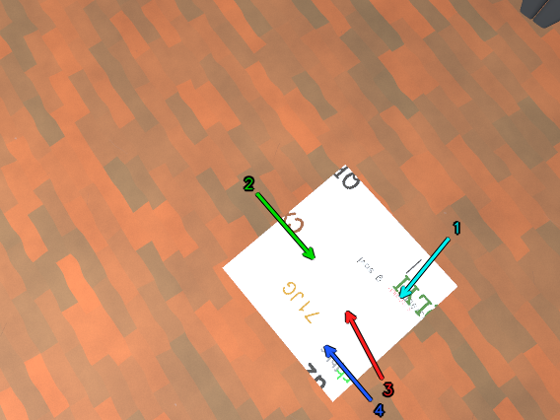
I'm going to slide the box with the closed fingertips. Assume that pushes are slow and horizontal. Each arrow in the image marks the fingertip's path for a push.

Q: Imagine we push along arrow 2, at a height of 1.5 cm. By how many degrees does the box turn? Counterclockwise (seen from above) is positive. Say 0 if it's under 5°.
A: 0
